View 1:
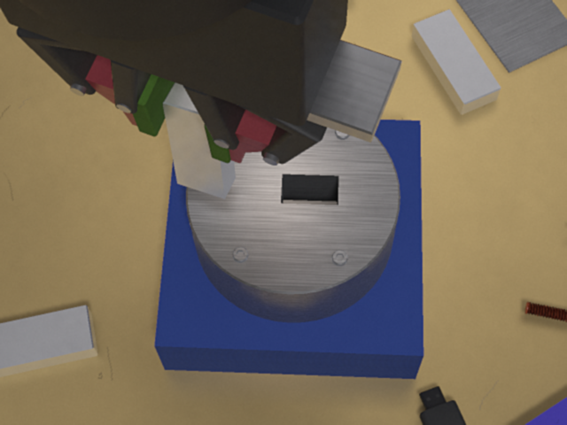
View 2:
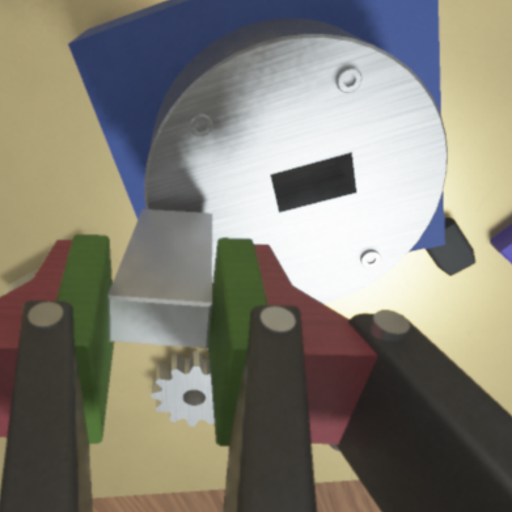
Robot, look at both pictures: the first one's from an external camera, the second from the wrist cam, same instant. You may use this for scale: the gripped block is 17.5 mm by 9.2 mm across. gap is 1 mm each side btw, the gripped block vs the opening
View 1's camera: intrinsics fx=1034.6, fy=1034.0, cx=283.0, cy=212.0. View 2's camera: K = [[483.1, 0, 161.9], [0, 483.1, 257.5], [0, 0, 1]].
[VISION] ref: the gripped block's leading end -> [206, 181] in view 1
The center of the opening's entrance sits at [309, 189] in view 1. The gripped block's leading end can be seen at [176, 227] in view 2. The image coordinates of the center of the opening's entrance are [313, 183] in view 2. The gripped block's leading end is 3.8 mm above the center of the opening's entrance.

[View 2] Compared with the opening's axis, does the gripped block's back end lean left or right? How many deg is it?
left, 0.6°
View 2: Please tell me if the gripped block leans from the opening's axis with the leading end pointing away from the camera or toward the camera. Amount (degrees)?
away, 7.6°
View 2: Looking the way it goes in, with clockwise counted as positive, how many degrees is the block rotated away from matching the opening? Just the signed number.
+19.2
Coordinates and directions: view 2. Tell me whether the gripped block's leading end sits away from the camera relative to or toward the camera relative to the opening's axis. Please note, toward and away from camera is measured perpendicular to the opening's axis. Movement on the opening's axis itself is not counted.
away
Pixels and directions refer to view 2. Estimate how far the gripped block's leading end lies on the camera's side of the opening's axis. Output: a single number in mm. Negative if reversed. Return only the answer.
-1.7
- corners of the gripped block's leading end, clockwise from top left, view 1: [189, 165], [233, 179], [224, 198], [179, 183]
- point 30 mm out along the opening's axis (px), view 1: [310, 147]
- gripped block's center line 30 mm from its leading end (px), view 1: [199, 127]
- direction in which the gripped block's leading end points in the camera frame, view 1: [0.02, 0.54, 0.84]
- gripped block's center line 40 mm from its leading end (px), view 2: [161, 310]
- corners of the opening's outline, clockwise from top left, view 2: [269, 174], [352, 151], [357, 193], [278, 213]
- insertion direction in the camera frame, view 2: [0.05, -0.53, 0.84]
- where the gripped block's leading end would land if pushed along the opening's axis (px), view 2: [176, 220]
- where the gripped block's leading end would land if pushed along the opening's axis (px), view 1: [207, 186]
